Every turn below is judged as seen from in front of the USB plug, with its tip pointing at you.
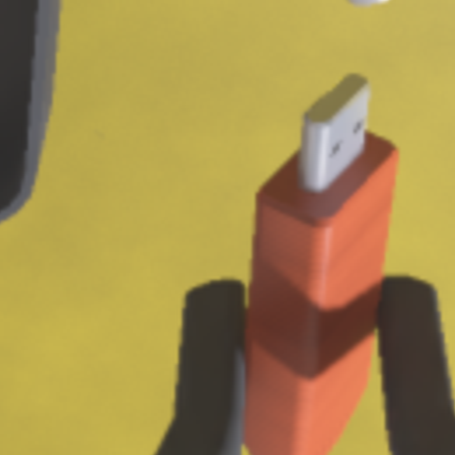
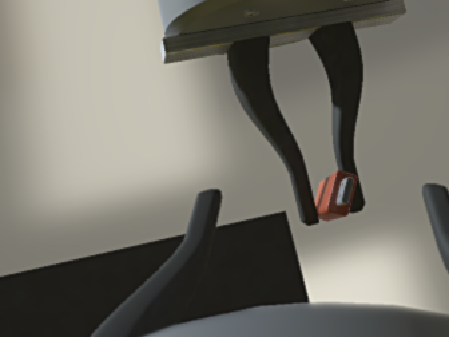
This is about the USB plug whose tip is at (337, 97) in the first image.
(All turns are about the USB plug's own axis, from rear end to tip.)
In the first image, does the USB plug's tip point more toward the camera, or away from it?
Toward
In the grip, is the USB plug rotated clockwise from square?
Yes
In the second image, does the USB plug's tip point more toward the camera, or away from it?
Toward
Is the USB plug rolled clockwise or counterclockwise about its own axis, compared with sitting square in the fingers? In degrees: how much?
Clockwise, 31.9°
